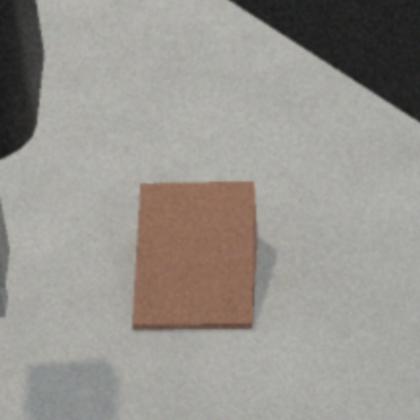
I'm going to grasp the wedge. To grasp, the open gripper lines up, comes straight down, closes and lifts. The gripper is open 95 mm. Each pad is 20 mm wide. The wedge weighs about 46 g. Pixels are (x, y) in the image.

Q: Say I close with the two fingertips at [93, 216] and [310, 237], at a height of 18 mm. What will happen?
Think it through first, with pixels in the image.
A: Way in: clear.
The fingers overlap it by 12 mm from their tips.
Width at the pads: 52 mm
Once gripped, the pads press on it about 15° from head-on.
Weight: about 46 g
Center of mass: [197, 250], 8 mm horizontally from the middle of where it's gripped
The pads can hold that.
Answer: It's held firmly, and lifts cleanly.
